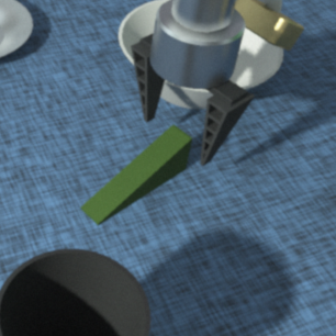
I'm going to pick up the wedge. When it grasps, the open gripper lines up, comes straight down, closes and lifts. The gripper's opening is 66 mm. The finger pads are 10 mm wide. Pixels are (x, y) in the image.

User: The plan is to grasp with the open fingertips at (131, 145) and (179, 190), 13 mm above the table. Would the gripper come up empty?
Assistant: No.
